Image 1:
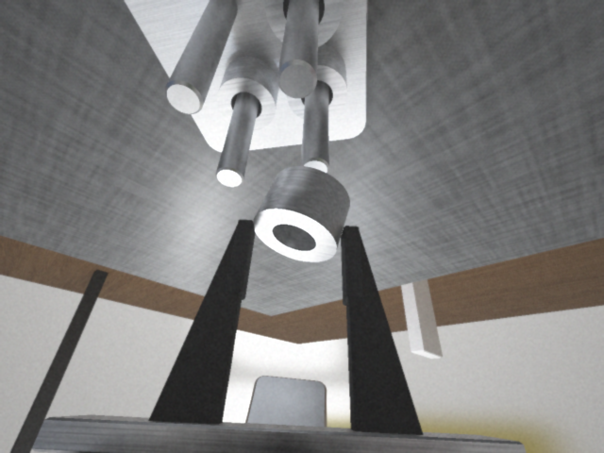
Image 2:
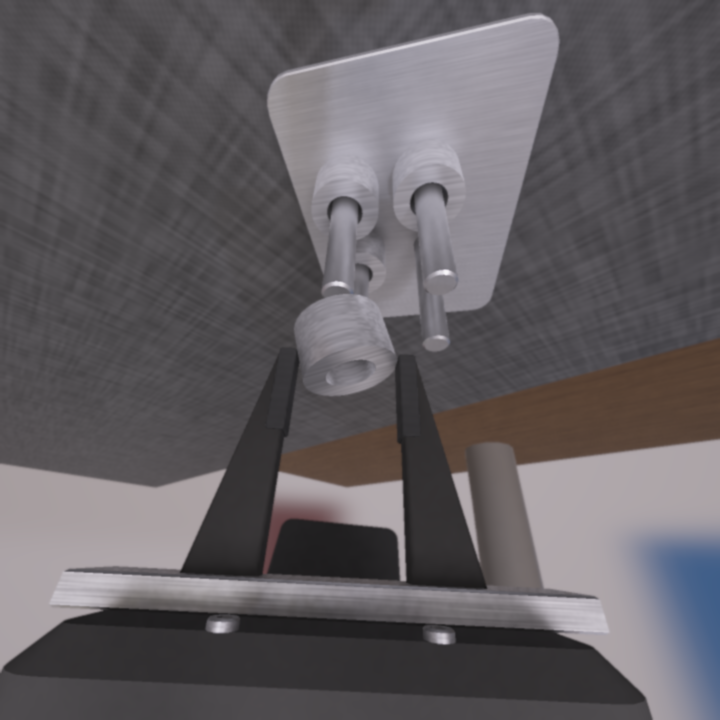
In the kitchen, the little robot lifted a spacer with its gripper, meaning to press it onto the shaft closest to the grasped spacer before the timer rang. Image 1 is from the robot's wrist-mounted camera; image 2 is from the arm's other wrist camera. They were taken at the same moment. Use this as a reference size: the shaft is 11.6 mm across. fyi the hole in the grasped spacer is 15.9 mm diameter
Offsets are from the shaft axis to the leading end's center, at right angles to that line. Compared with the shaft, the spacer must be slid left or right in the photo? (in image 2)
Left

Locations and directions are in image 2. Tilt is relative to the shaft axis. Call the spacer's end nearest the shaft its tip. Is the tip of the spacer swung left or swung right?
It's swung left.

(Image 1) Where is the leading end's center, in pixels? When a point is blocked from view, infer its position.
(311, 196)

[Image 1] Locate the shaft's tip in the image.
(314, 170)

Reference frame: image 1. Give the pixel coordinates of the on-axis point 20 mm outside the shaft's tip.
(313, 211)

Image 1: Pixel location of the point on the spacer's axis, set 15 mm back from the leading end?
(298, 228)

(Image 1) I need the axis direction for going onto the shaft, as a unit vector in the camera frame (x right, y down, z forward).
[0.05, -0.85, 0.52]

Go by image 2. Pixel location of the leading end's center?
(337, 324)

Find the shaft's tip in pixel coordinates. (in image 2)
(337, 295)

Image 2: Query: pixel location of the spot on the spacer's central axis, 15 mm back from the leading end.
(347, 361)

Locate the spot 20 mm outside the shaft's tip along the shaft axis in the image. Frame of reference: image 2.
(333, 340)

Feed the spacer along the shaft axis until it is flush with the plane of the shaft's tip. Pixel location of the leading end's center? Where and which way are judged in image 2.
(340, 295)

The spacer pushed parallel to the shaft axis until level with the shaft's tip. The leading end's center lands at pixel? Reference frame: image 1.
(312, 170)

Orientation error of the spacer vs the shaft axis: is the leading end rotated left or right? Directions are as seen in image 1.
right

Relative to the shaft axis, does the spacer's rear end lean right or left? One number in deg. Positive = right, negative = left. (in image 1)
-16

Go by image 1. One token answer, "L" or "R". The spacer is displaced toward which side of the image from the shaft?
L

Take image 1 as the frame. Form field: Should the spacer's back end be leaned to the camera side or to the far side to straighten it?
The back end should be leaned 2° to the far side.

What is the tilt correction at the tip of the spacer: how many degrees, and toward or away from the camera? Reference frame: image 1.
2° toward the camera
